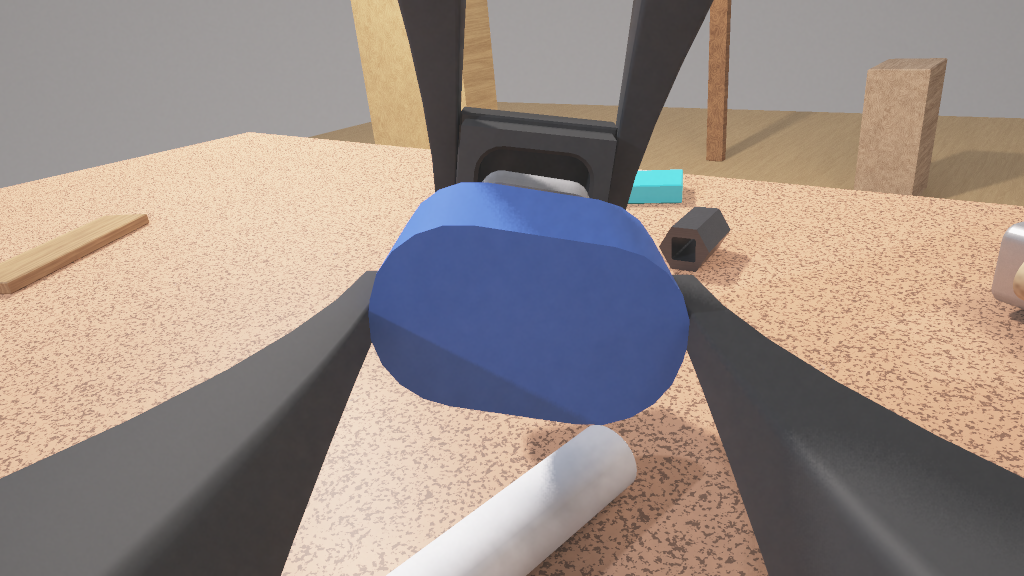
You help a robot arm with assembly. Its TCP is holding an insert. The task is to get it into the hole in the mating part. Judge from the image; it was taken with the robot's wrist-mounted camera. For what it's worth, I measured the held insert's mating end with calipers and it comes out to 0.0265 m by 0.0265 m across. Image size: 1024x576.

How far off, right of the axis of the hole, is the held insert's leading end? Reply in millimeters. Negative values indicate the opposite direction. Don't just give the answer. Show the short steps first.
Tip at [529, 227], hole at [530, 208]
Gap along the axis ≈ 9.8 mm
Pushed straight in, it lands at [529, 216]
Its miss has a component of 0.9 px left
Scale that way ≈ 3.85 px/mm
Offset = 0.9 / 3.85 = 0.2 mm
Answer: -0.2

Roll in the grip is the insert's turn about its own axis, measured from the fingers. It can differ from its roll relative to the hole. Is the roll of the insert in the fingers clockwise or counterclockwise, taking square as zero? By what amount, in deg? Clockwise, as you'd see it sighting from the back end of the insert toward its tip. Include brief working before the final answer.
Across its tip, its midline runs from [479, 219] to [579, 234]
Square in the fingers, that would run from [478, 226] to [580, 227]
So it's rolled about 8° clockwise
Answer: Clockwise, 8°

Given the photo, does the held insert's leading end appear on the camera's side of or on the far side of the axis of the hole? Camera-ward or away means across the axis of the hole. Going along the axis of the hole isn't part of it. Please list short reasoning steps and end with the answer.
Tip at [529, 227], hole at [530, 208]
Gap along the axis ≈ 9.8 mm
Pushed straight in, it lands at [529, 216]
Its miss has a component of 7.7 px away from the camera
Scale that way ≈ 3.73 px/mm
Offset = 7.7 / 3.73 = 2.1 mm
Answer: Far side

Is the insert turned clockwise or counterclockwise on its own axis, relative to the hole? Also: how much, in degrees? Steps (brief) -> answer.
Across its tip, its midline runs from [479, 219] to [579, 234]
Matched to the hole, that would run from [478, 222] to [580, 232]
So it's rolled about 3° clockwise
Answer: Clockwise, 3°

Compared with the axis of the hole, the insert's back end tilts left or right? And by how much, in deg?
0°
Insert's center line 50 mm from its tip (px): [528, 308]
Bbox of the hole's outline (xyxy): [471, 147, 593, 266]
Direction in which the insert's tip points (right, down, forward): [0.03, -0.37, 0.93]
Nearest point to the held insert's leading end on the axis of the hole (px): [530, 219]
